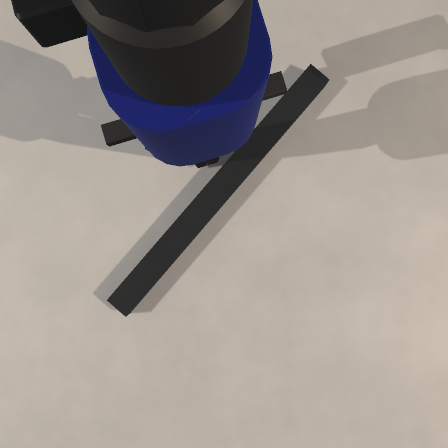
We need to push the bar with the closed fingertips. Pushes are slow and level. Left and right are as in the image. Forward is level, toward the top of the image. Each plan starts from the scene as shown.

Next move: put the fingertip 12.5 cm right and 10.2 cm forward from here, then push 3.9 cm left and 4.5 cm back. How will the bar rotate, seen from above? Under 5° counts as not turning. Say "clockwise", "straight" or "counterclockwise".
straight

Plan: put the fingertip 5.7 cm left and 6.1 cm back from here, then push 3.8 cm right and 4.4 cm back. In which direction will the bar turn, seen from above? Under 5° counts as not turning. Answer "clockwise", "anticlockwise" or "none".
anticlockwise

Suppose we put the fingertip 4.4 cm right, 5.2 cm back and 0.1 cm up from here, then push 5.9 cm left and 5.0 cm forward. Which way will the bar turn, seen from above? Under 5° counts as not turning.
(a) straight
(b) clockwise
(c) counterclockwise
c

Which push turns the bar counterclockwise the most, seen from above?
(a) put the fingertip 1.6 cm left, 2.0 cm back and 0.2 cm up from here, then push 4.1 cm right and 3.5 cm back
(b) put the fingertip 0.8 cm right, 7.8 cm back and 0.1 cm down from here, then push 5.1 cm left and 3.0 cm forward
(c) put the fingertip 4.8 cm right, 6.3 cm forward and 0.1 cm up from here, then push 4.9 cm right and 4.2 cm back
(a)

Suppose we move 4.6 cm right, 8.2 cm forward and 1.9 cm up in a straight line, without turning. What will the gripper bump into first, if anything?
Nothing

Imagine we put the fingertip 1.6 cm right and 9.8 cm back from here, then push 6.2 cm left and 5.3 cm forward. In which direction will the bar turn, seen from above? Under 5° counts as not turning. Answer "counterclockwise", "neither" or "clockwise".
clockwise
